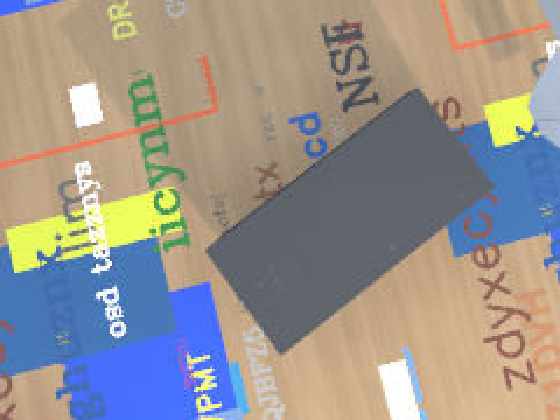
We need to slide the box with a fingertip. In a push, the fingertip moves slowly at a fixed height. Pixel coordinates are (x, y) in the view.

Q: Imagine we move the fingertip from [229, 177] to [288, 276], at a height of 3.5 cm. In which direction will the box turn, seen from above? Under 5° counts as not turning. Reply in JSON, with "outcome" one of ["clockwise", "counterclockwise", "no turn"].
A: {"outcome": "counterclockwise"}
